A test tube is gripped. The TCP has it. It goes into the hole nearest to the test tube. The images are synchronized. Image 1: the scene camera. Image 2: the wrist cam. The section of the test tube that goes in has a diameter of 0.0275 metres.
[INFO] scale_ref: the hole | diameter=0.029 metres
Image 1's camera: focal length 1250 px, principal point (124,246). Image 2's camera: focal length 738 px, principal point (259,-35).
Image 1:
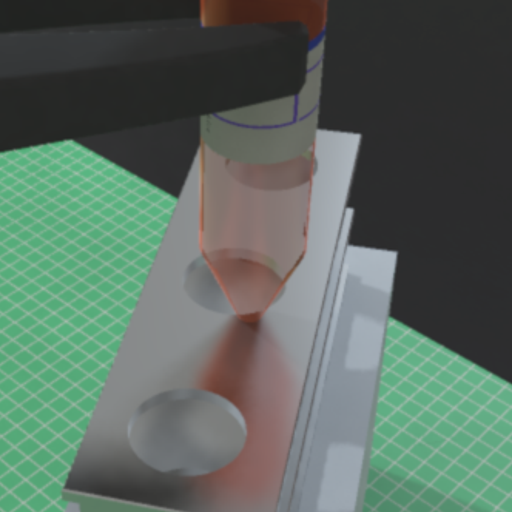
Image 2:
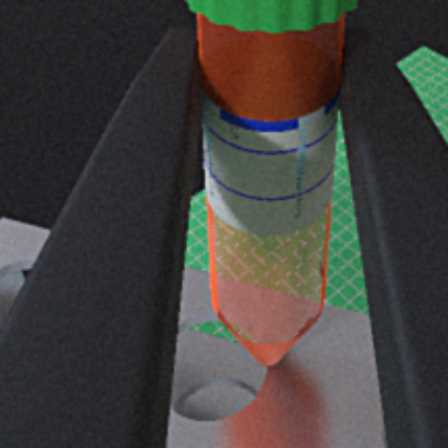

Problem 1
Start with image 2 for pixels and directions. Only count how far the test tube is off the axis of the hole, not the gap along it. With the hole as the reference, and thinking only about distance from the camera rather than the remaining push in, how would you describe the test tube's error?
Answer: Further from the camera than the target
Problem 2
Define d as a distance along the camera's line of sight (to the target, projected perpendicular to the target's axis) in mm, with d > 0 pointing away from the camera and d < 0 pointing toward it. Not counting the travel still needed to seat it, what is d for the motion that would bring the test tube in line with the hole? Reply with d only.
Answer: -0.7
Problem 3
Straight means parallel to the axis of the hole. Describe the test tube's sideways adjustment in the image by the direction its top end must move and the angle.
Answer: Left, 2°
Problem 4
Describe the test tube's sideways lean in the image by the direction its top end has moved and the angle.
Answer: Right, 2°
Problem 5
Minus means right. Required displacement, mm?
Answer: 14.8 mm
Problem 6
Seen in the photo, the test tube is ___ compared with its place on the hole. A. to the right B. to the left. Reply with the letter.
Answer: A
